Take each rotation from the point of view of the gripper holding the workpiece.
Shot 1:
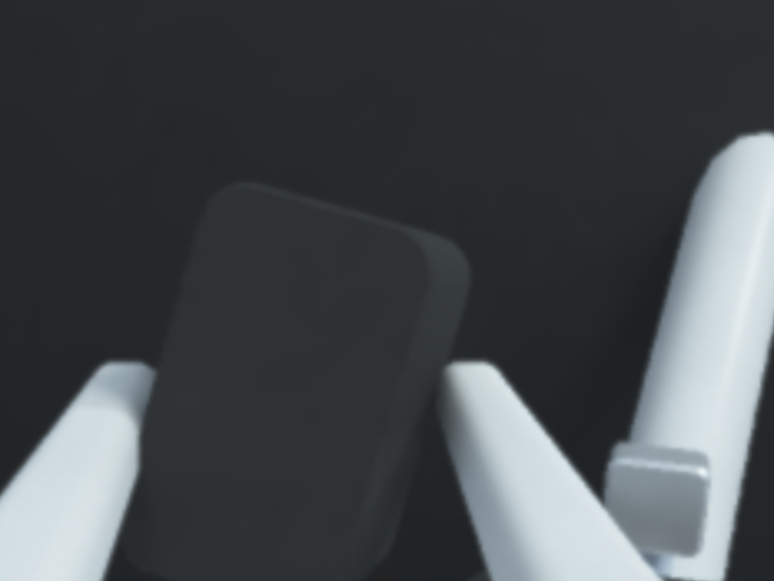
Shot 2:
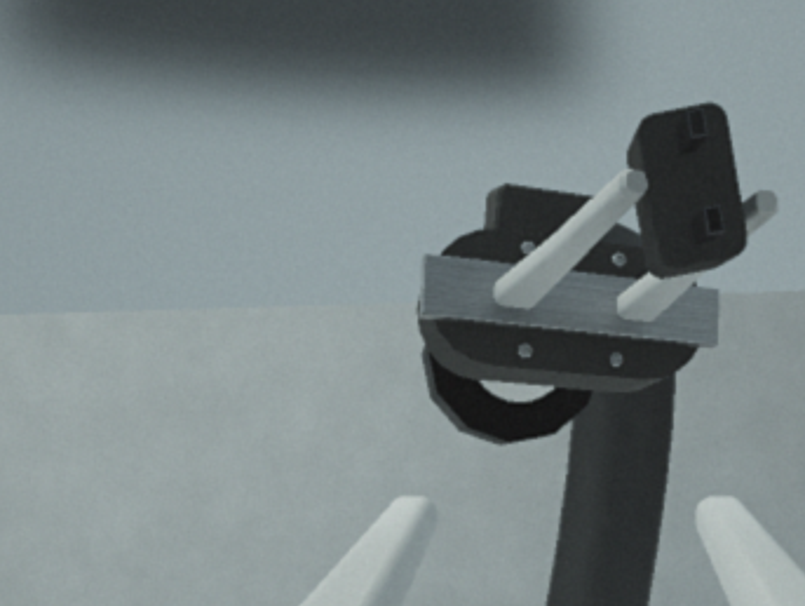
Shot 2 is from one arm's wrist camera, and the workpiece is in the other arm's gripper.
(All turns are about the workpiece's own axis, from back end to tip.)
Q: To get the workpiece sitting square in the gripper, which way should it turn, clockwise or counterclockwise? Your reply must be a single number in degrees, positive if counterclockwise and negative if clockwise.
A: 16
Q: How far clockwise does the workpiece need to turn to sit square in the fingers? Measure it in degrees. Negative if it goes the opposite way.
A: -16
